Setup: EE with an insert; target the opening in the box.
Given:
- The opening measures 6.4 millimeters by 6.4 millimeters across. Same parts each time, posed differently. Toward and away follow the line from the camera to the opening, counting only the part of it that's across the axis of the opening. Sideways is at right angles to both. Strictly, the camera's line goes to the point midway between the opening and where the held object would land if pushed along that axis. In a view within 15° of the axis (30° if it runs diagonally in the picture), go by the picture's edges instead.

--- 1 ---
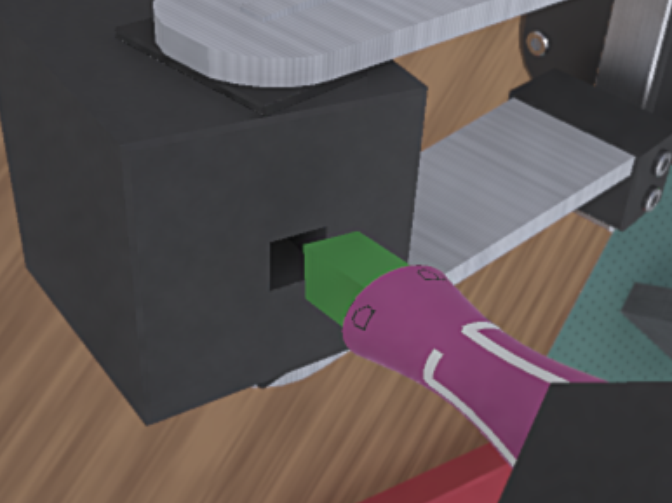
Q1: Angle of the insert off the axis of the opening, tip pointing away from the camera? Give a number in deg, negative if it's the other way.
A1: 8
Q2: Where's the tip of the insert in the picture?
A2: (330, 263)

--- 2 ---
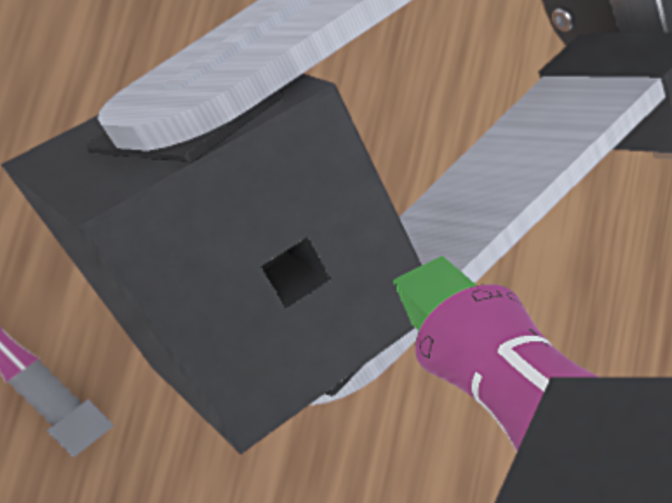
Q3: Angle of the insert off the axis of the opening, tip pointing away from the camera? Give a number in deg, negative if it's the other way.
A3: 5
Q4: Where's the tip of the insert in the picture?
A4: (425, 289)

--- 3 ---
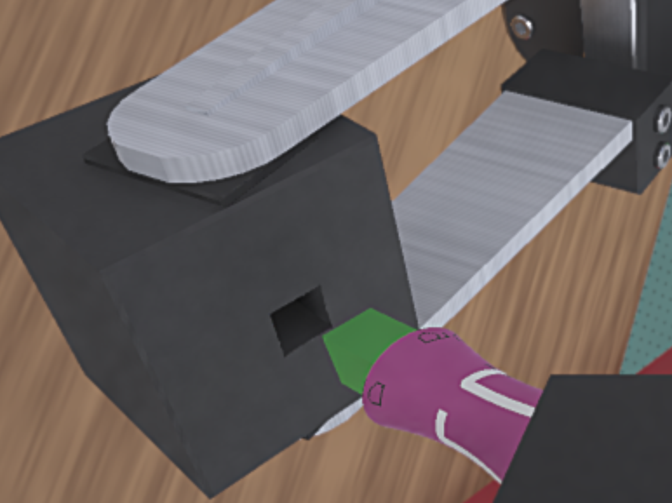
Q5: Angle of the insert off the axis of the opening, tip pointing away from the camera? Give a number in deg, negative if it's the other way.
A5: 13
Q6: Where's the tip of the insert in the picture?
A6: (354, 344)
